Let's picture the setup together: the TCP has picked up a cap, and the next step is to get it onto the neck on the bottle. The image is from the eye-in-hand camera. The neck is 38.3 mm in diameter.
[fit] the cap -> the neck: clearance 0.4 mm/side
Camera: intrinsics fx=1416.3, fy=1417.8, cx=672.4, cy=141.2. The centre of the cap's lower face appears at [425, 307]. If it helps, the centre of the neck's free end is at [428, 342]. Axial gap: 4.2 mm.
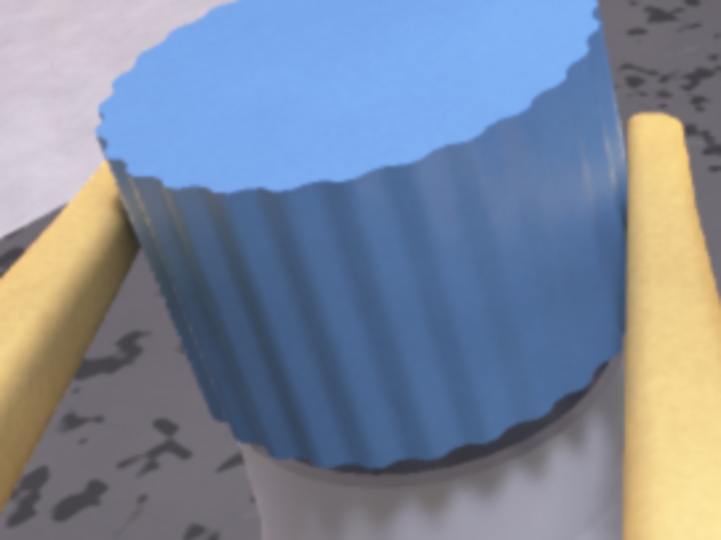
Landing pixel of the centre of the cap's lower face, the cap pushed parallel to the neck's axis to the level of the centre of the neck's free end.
[432, 342]
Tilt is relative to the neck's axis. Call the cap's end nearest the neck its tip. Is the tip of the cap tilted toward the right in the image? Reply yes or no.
yes
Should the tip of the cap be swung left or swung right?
It should be swung left.
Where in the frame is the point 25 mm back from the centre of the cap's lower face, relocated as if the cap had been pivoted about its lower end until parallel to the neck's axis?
[380, 73]
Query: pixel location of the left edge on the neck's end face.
[234, 384]
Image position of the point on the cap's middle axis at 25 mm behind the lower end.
[358, 78]
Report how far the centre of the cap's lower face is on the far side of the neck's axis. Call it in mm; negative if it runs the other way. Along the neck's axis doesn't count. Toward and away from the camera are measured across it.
-0.2
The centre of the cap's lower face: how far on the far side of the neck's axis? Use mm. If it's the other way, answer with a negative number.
-0.2
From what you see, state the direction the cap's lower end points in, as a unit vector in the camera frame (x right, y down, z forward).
[0.14, 0.85, 0.50]
